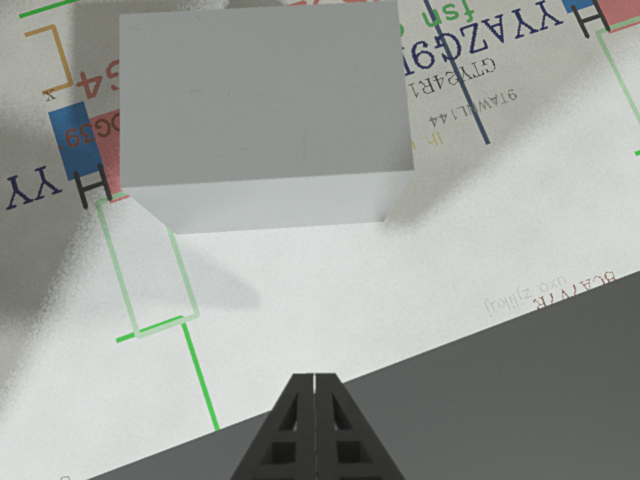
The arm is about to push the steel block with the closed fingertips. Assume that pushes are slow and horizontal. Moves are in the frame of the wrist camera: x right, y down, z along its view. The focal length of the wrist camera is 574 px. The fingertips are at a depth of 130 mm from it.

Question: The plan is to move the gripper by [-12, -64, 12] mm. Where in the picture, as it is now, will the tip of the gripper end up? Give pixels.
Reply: [266, 111]

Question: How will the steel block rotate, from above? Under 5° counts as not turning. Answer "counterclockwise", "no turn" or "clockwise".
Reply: no turn
